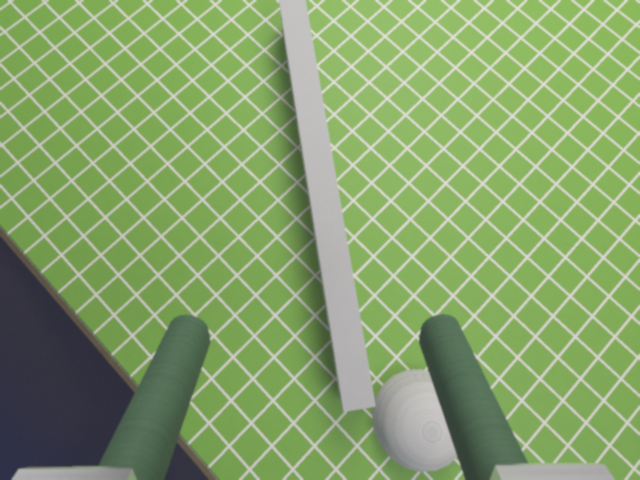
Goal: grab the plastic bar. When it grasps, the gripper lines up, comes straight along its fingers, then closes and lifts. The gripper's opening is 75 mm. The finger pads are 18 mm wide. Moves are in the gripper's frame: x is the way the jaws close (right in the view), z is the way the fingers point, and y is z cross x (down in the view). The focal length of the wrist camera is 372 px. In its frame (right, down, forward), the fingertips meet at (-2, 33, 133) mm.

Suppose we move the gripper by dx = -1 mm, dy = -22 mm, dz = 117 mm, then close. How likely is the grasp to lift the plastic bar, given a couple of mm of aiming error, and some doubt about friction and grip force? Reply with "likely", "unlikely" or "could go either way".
unlikely
